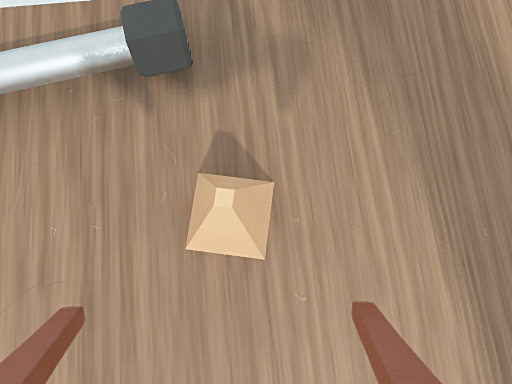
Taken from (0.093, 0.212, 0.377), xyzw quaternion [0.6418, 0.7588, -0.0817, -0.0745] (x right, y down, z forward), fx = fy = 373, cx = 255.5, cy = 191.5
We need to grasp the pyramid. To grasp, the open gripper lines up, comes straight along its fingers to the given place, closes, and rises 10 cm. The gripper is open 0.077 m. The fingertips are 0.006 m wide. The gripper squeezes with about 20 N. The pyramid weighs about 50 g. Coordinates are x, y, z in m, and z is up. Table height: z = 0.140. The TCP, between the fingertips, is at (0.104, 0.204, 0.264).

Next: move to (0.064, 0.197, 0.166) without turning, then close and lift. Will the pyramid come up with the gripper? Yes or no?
Yes

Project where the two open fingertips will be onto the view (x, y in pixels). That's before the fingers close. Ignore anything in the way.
(166, 221) and (302, 219)

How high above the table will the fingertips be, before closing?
0.026 m

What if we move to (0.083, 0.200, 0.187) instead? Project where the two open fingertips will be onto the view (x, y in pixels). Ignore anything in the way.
(156, 253) and (309, 250)
